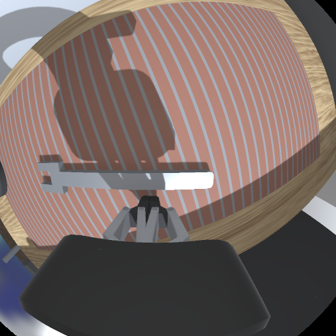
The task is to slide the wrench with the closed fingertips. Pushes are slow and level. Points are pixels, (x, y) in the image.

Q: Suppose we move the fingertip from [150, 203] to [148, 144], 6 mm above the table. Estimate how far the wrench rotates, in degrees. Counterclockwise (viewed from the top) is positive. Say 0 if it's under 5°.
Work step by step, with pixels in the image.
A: In the image, it goes mostly up.
The center of mass is at [102, 179].
The push's line passes right of the center of mass.
Pushing up, right of the center of mass, turns it counterclockwise.
Answer: 27
